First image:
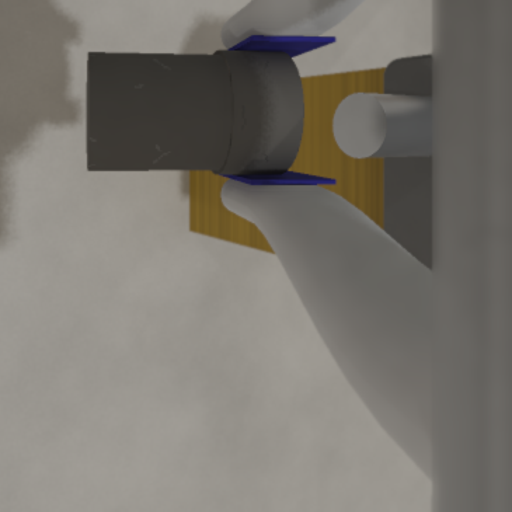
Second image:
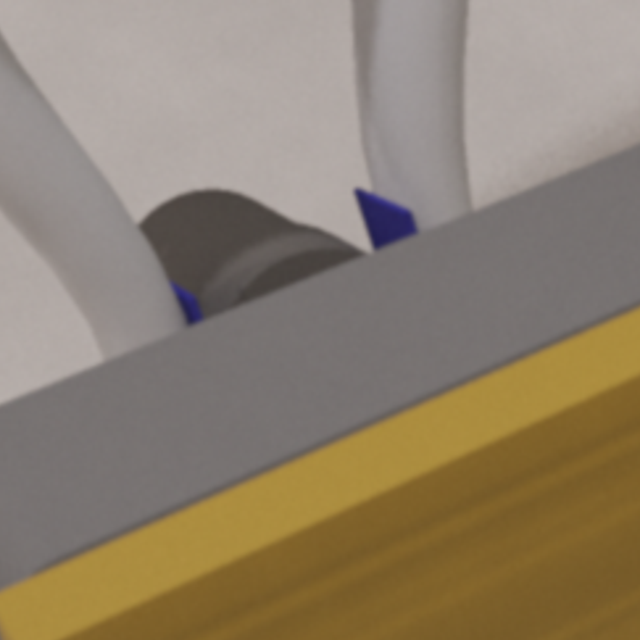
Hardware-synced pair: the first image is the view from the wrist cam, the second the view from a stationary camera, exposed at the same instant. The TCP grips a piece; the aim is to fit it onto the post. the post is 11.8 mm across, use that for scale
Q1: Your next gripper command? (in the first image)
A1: Swing the piece's rear end 22° closer to the camera, pivoting on its leading end. Shift the piece 1.9 mm down in the image and 0.9 mm farther from the camera. Then push it straight on.
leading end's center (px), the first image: (279, 113)
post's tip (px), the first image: (358, 125)
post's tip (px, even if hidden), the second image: (408, 498)
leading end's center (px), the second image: (321, 352)
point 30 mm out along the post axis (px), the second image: (253, 305)
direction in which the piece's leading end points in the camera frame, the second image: [0.57, 0.25, -0.79]
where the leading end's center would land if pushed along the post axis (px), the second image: (426, 481)
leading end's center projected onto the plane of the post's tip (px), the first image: (363, 115)
